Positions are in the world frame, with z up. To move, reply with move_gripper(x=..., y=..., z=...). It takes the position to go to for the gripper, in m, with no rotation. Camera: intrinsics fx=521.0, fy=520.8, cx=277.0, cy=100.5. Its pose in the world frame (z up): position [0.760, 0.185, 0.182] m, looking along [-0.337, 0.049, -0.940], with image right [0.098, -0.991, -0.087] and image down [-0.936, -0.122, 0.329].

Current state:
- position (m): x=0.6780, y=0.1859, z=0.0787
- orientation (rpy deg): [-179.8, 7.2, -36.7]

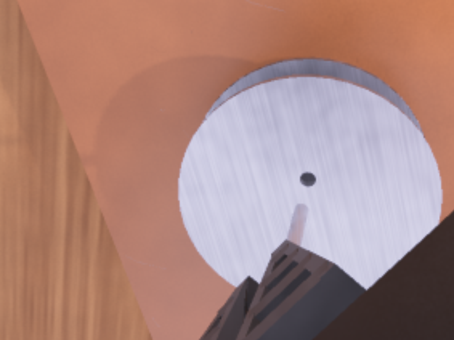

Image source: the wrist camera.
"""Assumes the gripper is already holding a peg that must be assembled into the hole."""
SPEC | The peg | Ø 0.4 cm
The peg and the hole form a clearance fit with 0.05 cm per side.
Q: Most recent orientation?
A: [-179.8, 7.2, -36.7]

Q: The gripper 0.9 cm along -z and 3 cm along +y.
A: move_gripper(x=0.6780, y=0.2159, z=0.0697)
